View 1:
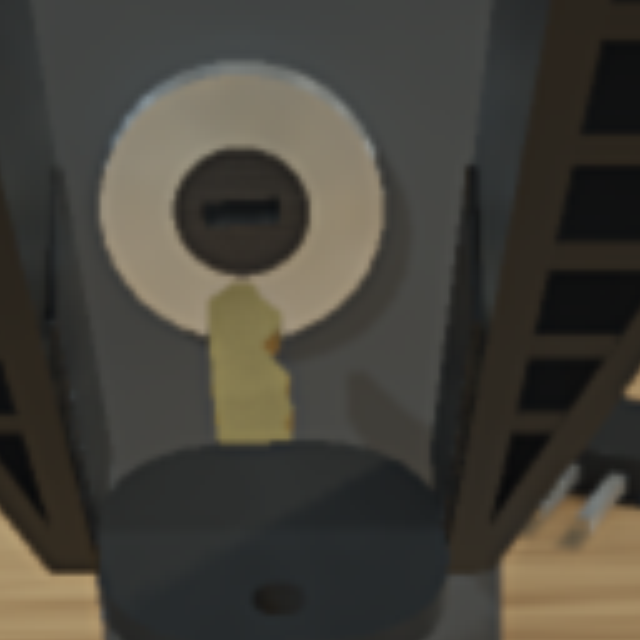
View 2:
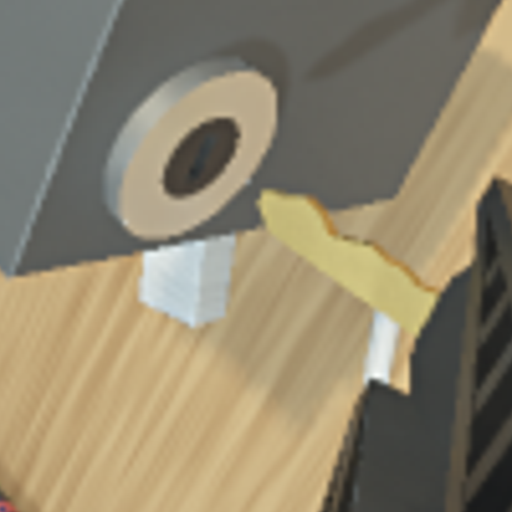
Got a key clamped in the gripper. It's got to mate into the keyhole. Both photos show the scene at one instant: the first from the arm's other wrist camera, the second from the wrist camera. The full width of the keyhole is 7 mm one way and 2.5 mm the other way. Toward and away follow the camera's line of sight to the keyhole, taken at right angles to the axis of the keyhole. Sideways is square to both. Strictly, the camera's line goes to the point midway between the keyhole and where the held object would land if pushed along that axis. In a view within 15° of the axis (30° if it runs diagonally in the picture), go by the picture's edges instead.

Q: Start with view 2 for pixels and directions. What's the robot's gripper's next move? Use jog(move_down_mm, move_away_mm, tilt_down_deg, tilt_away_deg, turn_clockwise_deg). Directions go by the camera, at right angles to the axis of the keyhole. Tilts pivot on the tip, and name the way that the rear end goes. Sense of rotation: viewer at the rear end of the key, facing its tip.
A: jog(1.9, -3.4, 5, -1, -3)
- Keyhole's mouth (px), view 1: (241, 212)
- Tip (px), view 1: (242, 293)
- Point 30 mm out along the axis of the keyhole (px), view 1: (235, 368)
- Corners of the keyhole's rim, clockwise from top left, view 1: (202, 202), (279, 197), (281, 223), (204, 227)
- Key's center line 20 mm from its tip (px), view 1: (256, 414)
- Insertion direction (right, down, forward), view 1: [-0.01, -0.59, 0.81]
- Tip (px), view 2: (265, 195)
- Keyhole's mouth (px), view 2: (201, 158)
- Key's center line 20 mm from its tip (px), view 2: (390, 284)
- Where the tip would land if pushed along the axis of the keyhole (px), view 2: (221, 156)
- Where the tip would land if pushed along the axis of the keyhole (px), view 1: (243, 252)
